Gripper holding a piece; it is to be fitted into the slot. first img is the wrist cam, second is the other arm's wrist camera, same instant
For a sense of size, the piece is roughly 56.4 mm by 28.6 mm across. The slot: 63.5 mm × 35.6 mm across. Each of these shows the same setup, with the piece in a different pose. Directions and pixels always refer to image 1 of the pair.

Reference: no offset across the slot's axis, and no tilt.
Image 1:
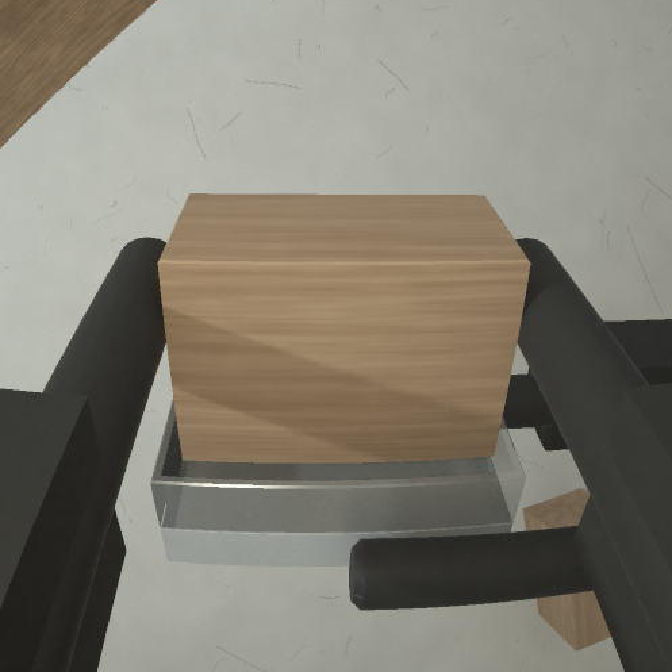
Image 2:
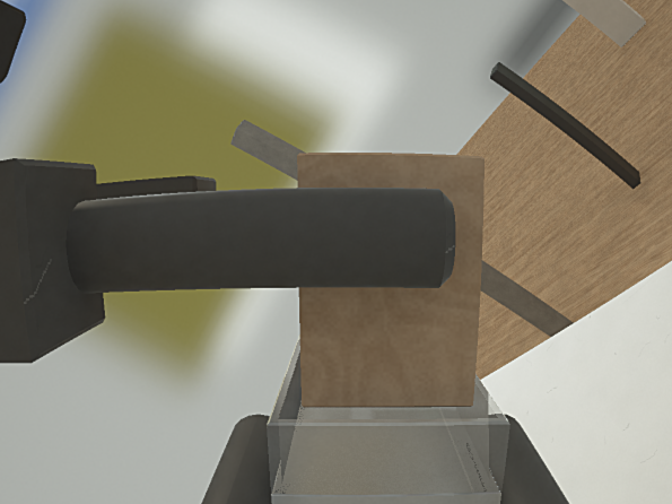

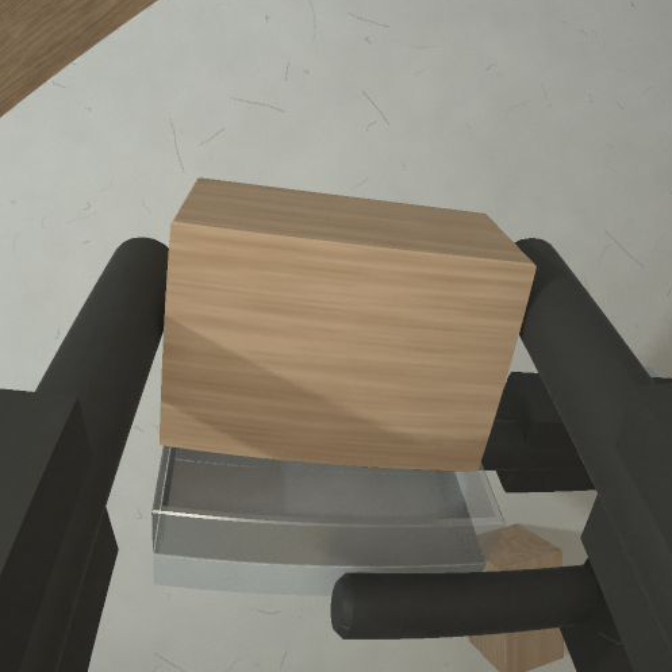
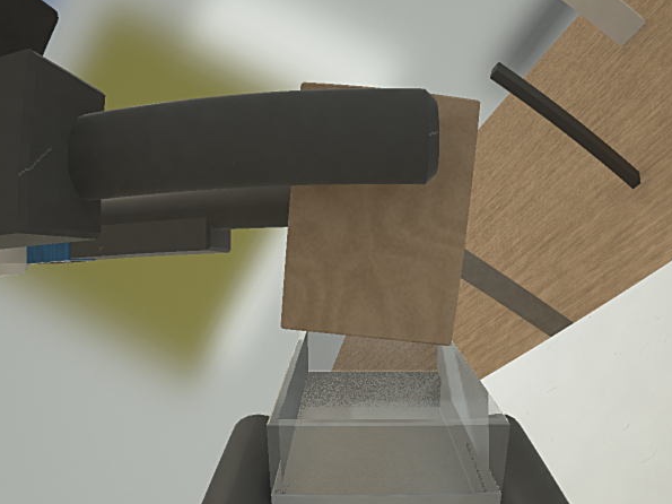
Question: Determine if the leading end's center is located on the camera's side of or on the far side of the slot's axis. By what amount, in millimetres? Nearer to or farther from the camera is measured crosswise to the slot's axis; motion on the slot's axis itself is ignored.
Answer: camera's side, 3.2 mm
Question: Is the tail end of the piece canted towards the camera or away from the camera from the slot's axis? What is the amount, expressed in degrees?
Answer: away, 5°
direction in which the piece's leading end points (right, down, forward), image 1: [-0.14, 0.96, 0.24]

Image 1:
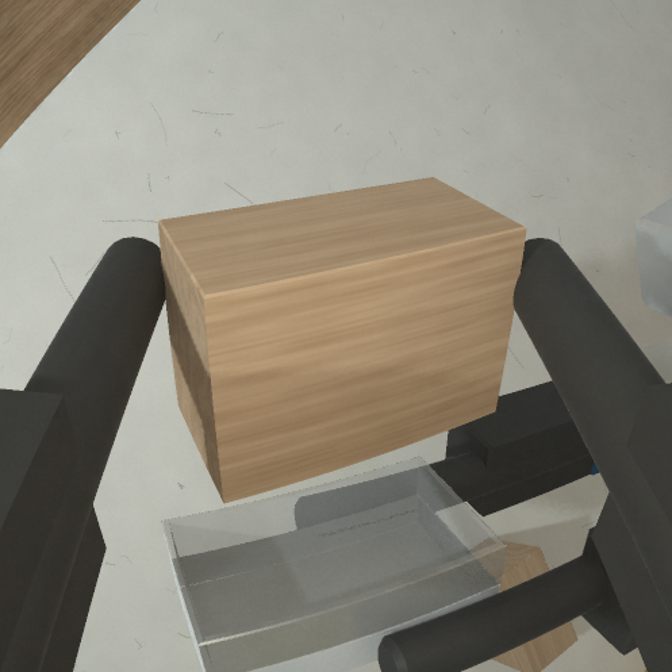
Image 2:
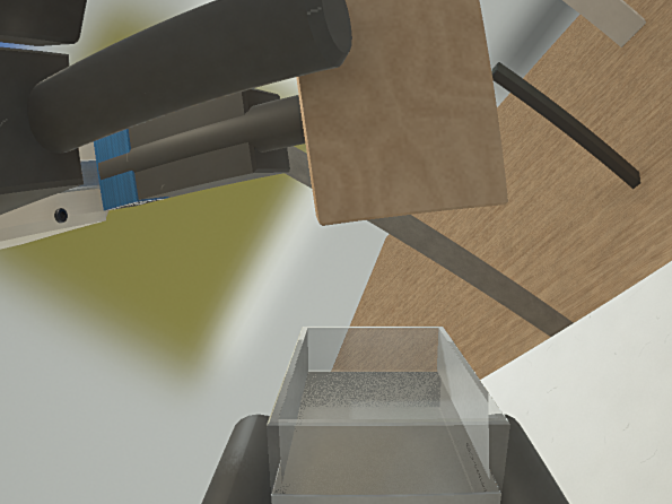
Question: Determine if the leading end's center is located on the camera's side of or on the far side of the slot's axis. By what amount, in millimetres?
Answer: far side, 2.7 mm
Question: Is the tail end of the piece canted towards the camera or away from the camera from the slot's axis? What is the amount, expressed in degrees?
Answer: towards, 7°
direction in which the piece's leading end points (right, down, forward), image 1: [-0.02, 0.94, 0.34]

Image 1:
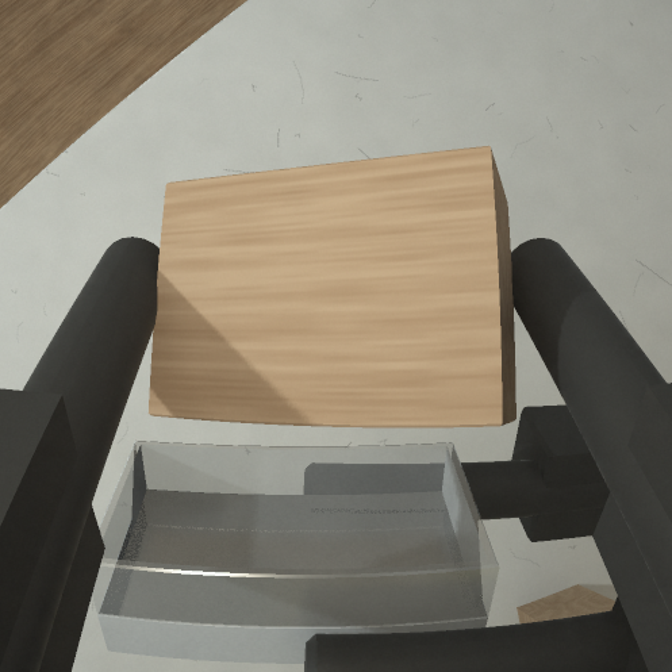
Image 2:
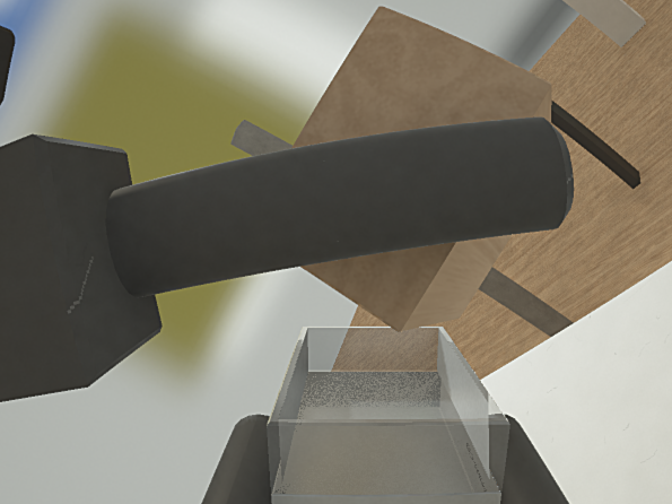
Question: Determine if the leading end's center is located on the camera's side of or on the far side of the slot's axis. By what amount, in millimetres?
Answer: camera's side, 1.3 mm
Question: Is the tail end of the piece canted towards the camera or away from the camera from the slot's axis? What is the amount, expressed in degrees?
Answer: away, 30°
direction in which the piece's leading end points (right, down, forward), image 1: [-0.02, 0.94, -0.33]

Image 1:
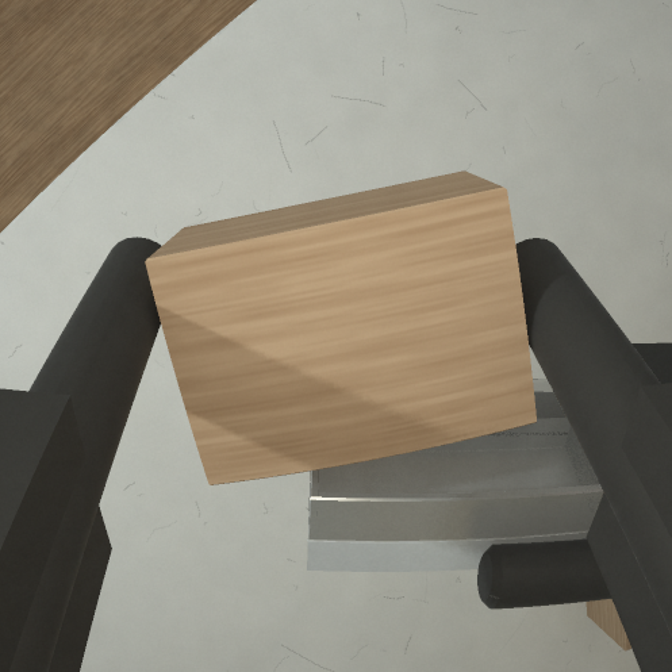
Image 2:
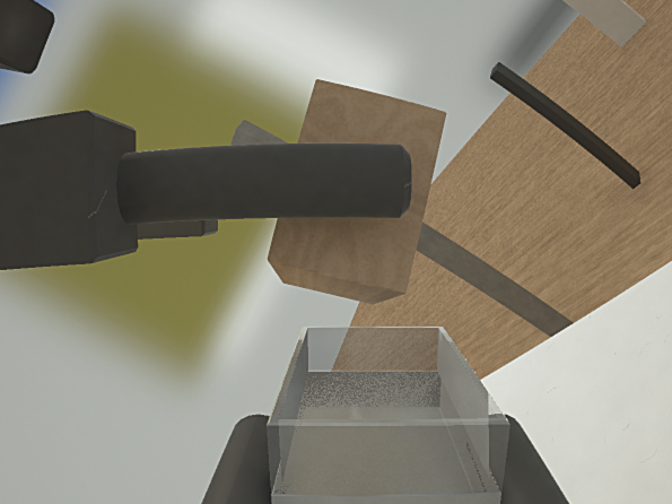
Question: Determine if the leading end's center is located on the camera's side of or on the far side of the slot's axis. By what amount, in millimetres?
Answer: camera's side, 15.5 mm
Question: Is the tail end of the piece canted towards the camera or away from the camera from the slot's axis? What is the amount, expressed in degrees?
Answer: away, 11°
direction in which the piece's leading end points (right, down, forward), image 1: [0.20, 0.97, 0.11]

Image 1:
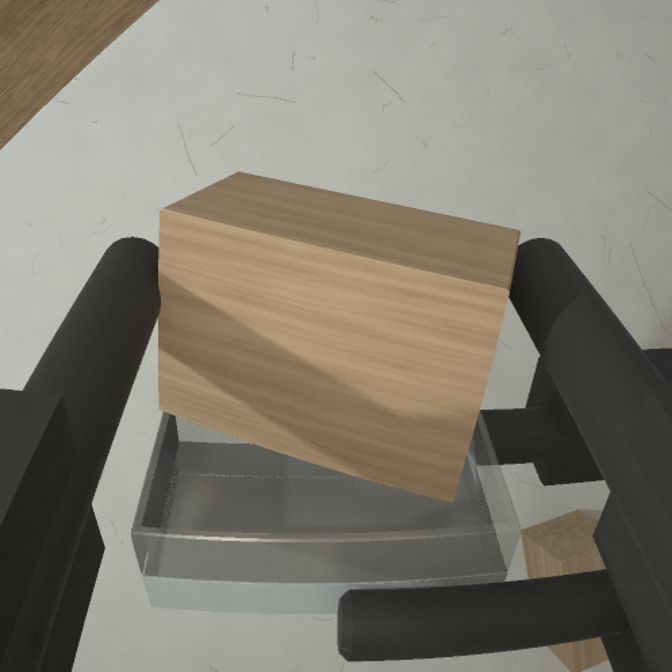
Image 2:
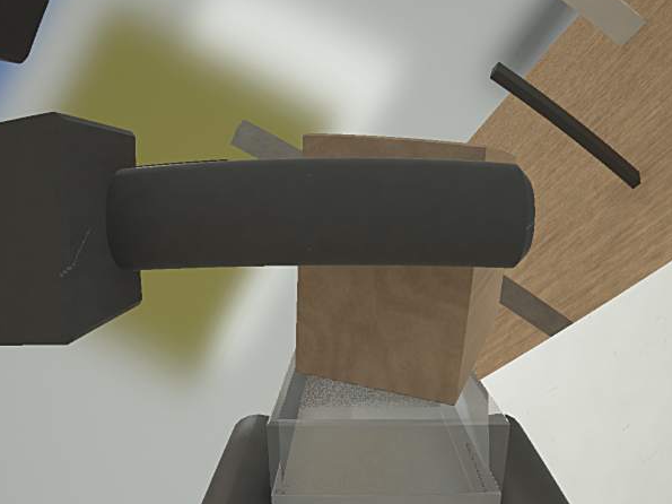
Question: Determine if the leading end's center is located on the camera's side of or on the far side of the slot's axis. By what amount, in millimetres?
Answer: far side, 7.6 mm
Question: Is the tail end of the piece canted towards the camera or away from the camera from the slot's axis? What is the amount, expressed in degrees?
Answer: away, 3°
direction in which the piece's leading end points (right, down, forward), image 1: [-0.11, 0.95, 0.28]
